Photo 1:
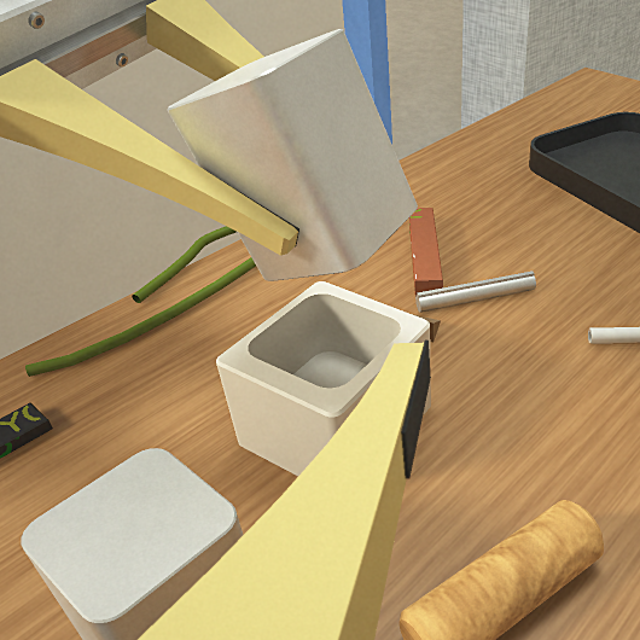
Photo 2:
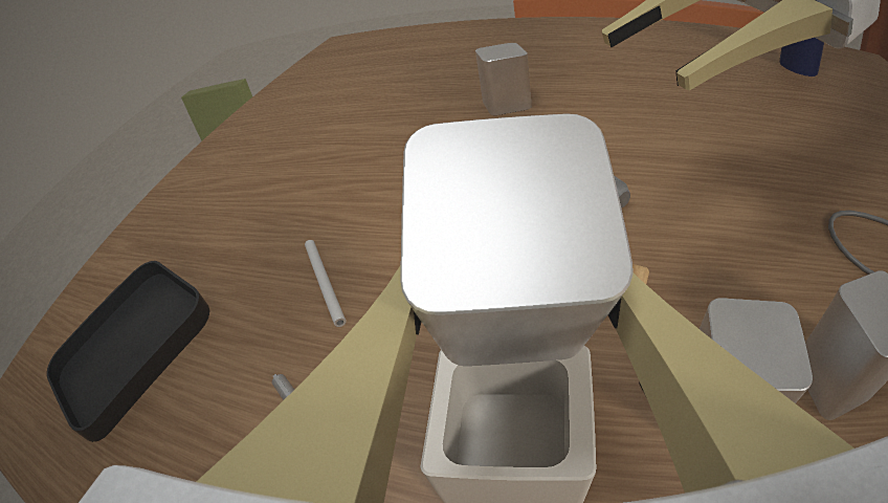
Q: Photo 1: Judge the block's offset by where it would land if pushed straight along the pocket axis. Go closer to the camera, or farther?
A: Farther.

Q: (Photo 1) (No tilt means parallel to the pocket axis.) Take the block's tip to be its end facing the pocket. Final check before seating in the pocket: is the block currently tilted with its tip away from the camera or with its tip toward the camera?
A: It is tilted with its tip 12° toward the camera.

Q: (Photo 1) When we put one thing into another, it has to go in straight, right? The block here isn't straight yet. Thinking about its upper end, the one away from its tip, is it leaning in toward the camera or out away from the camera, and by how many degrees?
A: Out away from the camera, 12 degrees.

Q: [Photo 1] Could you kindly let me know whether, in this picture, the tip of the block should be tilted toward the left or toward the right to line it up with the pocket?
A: The tip should be tilted toward the left.

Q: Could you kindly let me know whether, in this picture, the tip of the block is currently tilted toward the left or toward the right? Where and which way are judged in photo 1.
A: The tip is tilted toward the right.

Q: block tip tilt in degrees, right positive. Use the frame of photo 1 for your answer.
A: 19

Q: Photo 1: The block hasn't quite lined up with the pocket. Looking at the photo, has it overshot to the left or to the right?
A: It has overshot to the right.

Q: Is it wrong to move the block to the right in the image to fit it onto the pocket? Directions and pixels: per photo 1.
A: Yes

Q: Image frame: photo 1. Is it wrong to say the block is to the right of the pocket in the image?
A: No
